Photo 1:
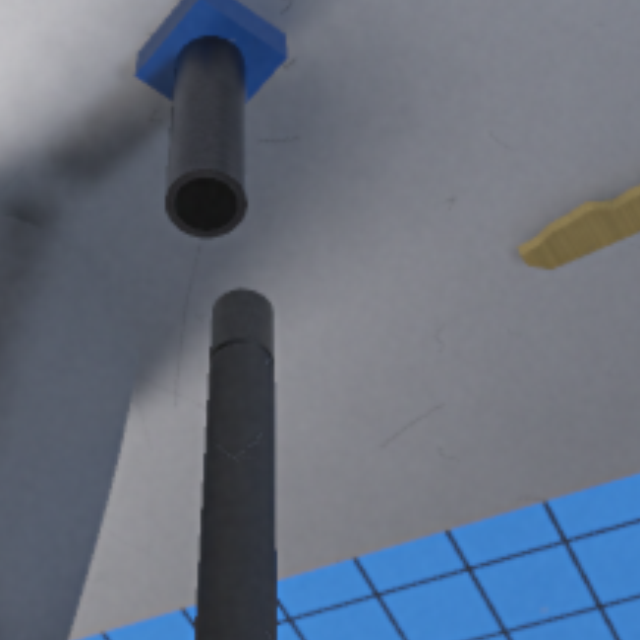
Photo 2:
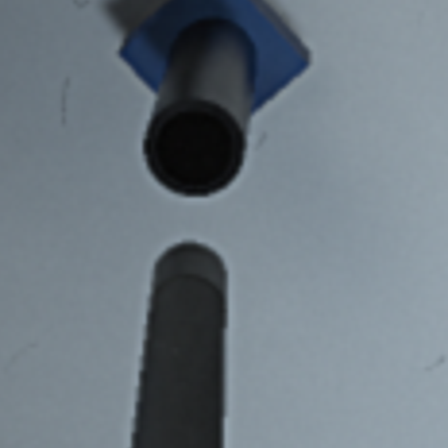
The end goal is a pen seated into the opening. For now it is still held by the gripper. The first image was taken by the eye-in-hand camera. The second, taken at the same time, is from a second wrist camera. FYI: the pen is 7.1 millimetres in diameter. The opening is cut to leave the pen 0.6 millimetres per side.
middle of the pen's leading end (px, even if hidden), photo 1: (243, 309)
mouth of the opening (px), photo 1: (205, 204)
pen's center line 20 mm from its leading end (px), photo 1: (240, 419)
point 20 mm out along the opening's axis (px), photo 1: (203, 294)
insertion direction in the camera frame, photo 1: [0.15, -0.52, 0.84]
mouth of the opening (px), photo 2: (194, 148)
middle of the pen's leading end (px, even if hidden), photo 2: (190, 274)
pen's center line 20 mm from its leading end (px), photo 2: (184, 349)
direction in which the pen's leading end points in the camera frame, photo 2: [0.03, -0.21, 0.98]
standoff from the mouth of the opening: 26 mm
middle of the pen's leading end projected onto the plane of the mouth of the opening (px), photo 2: (205, 194)
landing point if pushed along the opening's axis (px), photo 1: (242, 191)

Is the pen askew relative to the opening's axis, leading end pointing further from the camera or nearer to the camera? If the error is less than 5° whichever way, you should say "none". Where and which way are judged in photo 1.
none

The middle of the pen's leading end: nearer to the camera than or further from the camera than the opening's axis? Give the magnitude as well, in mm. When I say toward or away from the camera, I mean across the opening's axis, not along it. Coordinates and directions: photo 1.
nearer, 2 mm

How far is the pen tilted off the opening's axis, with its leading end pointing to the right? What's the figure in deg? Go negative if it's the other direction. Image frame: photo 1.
1

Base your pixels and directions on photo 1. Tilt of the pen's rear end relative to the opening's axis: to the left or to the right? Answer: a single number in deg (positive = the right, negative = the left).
-1

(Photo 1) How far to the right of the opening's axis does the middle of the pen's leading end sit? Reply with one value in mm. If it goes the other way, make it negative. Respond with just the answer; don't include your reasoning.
5

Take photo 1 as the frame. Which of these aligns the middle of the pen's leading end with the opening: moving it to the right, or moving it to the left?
left
